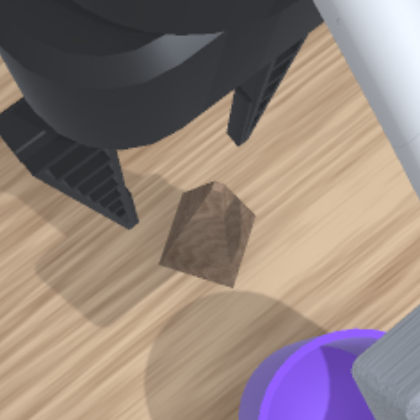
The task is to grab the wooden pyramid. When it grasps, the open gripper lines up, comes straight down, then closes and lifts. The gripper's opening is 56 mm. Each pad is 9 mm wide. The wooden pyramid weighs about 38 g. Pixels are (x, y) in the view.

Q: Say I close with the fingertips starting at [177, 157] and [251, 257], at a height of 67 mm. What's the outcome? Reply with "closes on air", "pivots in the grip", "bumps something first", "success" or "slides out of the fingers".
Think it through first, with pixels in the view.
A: Way in: clear.
The fingers overlap it by 25 mm from their tips.
Width at the pads: 19 mm
Once gripped, the pads press on it about 15° from head-on.
Weight: about 38 g
Center of mass: [209, 228], 0 mm horizontally from the middle of where it's gripped
The pads can hold that.
Answer: success
